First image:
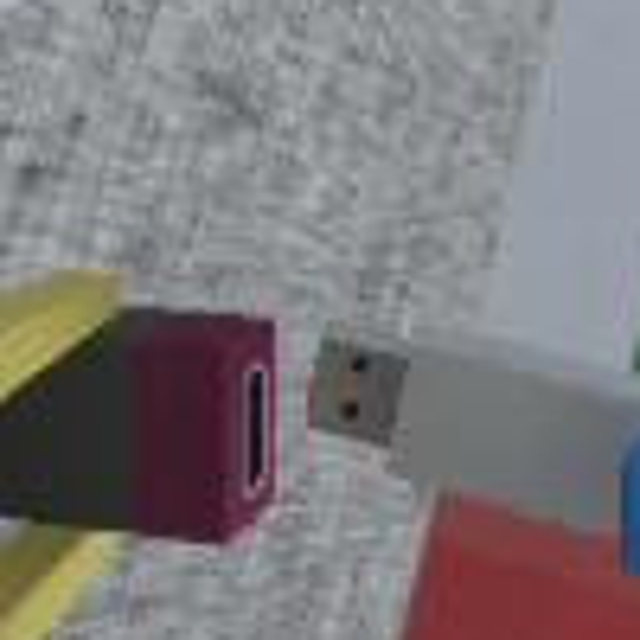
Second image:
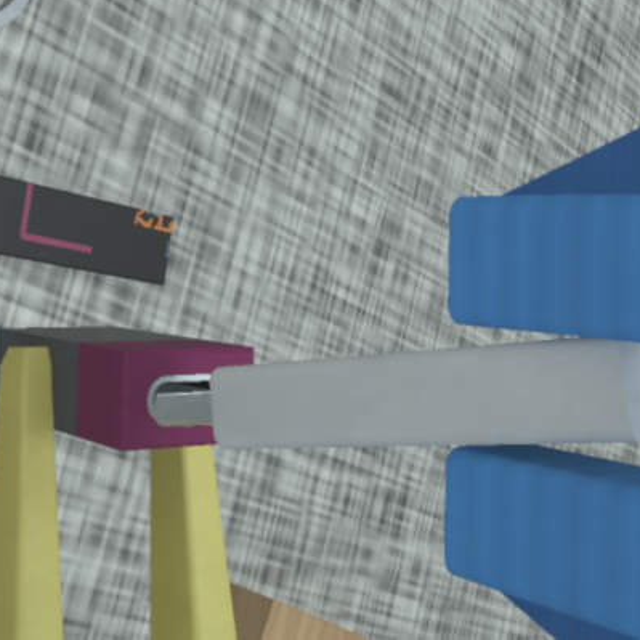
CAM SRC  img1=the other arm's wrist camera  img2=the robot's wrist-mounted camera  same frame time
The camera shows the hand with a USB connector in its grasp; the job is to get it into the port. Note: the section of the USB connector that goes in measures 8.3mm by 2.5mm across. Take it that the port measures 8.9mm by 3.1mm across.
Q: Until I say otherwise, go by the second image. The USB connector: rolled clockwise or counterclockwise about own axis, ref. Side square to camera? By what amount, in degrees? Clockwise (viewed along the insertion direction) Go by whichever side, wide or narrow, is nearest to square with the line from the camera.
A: 1° clockwise
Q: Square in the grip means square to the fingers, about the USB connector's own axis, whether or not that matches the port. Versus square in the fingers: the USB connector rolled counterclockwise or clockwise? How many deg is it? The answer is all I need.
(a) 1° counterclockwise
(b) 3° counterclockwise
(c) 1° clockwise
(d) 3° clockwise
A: d
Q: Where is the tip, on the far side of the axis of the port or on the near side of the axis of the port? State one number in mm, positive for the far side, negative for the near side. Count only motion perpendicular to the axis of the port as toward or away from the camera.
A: -4.7
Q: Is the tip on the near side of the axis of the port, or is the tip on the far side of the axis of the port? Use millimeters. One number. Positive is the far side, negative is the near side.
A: -4.7
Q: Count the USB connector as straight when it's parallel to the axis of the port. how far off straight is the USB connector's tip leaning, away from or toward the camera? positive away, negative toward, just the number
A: -11°
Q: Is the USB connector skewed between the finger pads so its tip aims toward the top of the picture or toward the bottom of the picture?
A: Down
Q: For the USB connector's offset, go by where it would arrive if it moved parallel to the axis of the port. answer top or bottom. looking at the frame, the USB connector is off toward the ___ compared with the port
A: bottom
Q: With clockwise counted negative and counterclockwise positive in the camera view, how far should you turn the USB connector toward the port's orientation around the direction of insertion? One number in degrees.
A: +2°
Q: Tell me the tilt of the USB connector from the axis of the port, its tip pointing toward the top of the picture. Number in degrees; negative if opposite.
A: -12
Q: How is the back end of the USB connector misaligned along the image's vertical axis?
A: Tilted up
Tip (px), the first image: [315, 372]
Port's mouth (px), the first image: [254, 429]
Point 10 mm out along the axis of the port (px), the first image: [377, 441]
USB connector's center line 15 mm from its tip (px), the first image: [508, 423]
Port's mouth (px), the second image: [192, 398]
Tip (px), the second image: [183, 410]
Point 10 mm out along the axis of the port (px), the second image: [267, 414]
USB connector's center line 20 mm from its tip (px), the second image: [400, 400]
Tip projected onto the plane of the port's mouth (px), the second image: [148, 402]
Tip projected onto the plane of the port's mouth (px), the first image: [253, 366]
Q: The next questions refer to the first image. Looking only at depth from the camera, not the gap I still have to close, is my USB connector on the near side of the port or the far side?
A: It's on the near side.
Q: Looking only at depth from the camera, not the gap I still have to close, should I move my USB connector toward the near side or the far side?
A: Toward the far side.
